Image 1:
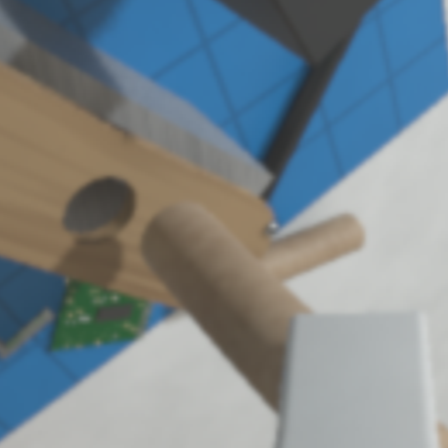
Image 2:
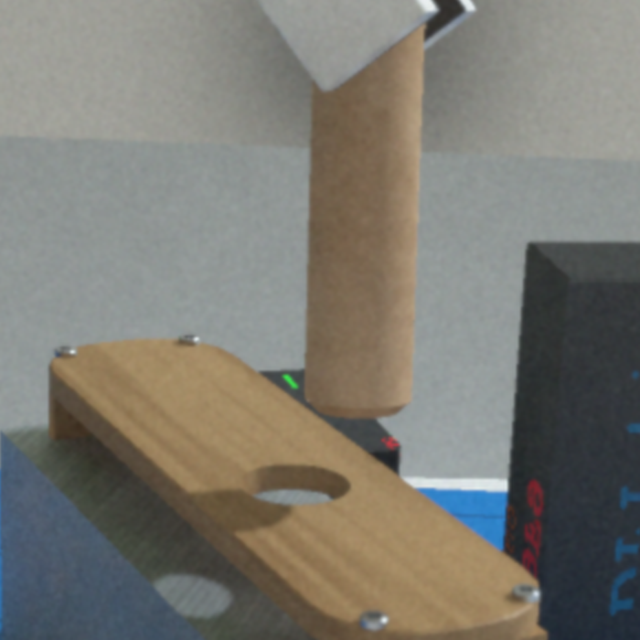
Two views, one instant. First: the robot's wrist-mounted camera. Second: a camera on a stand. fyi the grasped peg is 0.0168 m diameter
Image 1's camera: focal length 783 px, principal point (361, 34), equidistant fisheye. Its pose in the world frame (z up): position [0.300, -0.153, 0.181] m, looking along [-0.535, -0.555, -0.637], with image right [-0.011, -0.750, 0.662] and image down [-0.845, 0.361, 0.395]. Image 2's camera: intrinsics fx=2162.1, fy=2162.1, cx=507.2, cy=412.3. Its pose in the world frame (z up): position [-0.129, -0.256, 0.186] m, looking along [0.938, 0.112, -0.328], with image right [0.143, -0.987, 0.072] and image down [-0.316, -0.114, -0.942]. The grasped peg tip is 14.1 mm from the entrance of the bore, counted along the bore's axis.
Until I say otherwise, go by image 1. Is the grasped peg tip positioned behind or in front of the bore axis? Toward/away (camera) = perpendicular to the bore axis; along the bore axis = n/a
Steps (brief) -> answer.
Image 1: tip at (173, 233), bore at (100, 211)
Image 2: tip at (357, 410), bore at (295, 483)
Let g be the gap along the axis, d the offset away from image 1's camera, and s the offset to the right in image 1
s ≈ 8.8 mm
In image 1 it looks 12.8 mm out along the axis: 0.7 g + 0.71 d - 0.03 s = 12.8
In image 2 it looks 11.8 mm out along the axis: 0.93 g - 0.36 d + 0.03 s = 11.8
Solving: g = 14.1 mm, d = 4.5 mm
Final answer: Behind
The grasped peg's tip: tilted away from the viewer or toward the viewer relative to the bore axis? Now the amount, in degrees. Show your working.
If it were straight, the grasped peg would be seen about 49° from end-on
It's seen about 40° from end-on
Its rear end leans 49 - 40 = 9° toward the viewer, so its tip points away from the viewer
Final answer: Away, 9°
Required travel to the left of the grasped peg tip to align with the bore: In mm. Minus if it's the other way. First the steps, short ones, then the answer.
Tip at (173, 233), bore at (100, 211)
Gap along the axis ≈ 14.1 mm
Pushed straight in, it lands at (140, 196)
Its miss has a component of 40.4 px to the right
Scale that way ≈ 4.57 px/mm
Offset = 40.4 / 4.57 = 8.8 mm
Final answer: 8.8
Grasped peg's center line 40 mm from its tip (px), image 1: (278, 345)
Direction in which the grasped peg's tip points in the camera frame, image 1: [-0.61, -0.29, 0.73]
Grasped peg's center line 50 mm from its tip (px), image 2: (367, 87)
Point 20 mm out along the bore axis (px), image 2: (300, 364)
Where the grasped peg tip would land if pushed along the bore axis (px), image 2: (353, 494)
